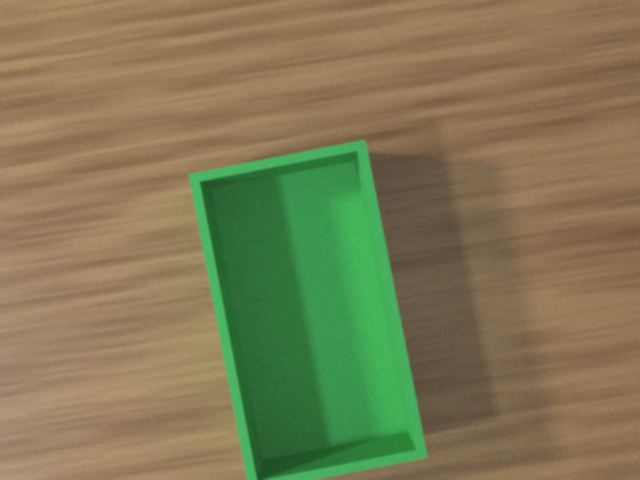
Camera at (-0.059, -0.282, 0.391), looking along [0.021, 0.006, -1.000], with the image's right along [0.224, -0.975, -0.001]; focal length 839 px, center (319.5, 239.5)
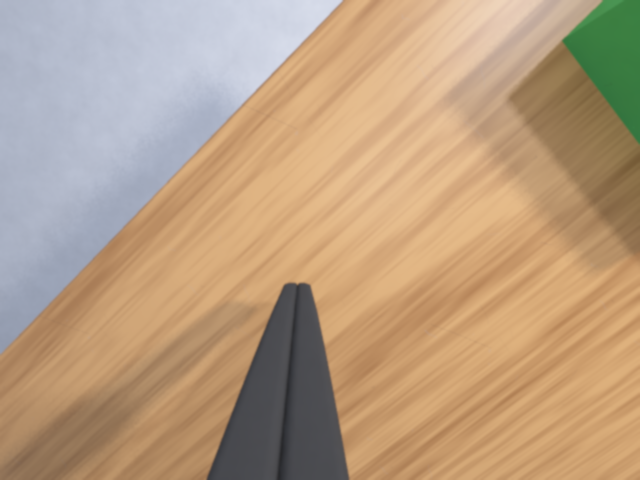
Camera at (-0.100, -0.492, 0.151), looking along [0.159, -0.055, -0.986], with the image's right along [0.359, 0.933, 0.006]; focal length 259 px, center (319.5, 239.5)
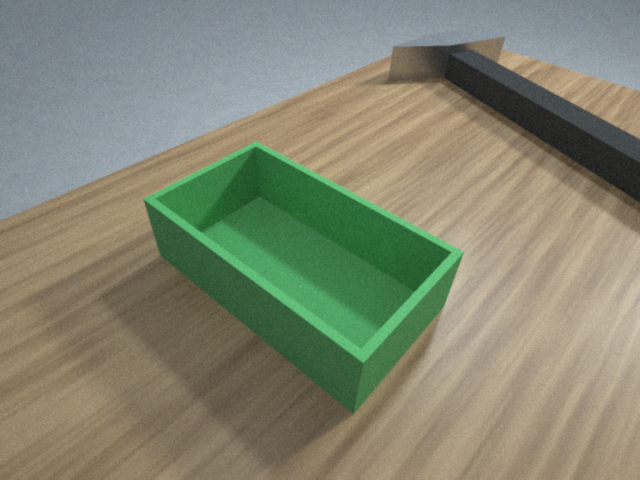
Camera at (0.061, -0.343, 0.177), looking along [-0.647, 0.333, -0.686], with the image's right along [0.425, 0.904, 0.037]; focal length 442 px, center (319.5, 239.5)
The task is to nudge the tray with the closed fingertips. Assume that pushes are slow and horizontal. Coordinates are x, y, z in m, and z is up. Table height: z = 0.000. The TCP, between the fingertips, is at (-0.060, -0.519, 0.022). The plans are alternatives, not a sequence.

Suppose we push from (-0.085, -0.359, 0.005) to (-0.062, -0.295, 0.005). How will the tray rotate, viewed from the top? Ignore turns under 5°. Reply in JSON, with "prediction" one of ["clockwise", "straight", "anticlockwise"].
{"prediction": "anticlockwise"}

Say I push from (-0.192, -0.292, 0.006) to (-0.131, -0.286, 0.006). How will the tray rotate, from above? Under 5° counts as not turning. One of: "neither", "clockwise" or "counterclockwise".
neither
